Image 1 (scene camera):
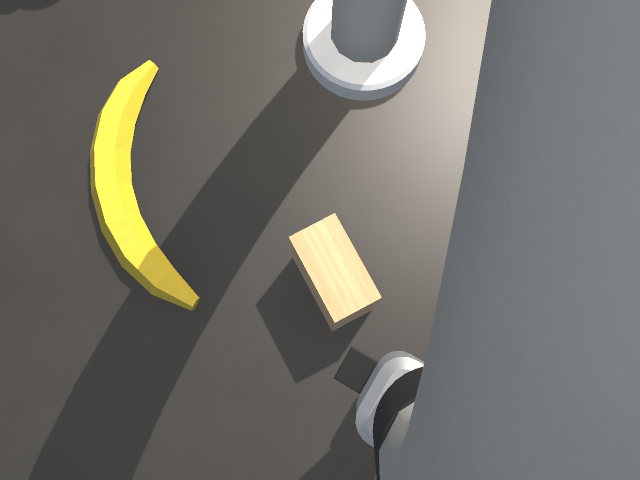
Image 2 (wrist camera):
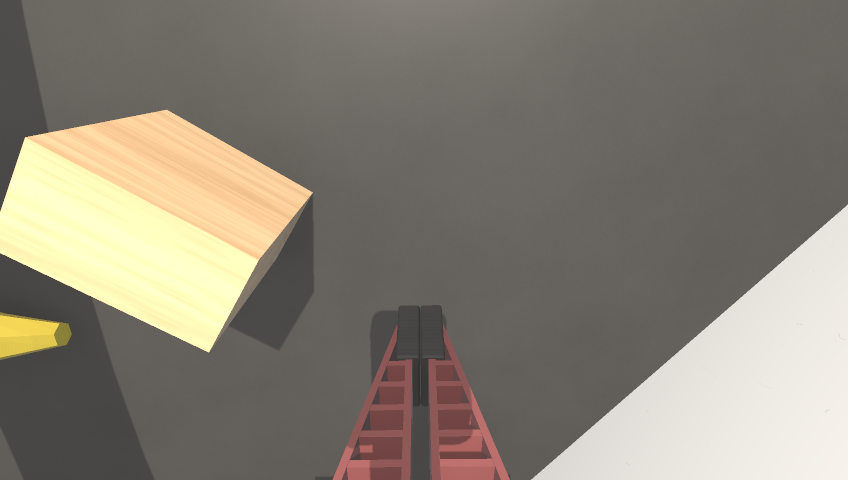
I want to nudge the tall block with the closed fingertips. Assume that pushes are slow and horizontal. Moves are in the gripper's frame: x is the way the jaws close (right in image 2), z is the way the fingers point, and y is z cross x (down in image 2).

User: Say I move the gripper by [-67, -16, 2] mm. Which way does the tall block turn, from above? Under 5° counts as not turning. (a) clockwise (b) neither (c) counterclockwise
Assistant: a
